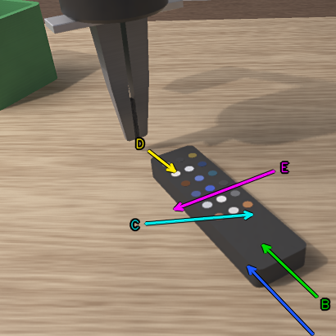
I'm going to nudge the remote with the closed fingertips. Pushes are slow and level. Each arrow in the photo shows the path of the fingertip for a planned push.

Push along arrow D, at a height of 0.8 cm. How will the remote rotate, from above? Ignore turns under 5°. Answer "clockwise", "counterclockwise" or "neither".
neither
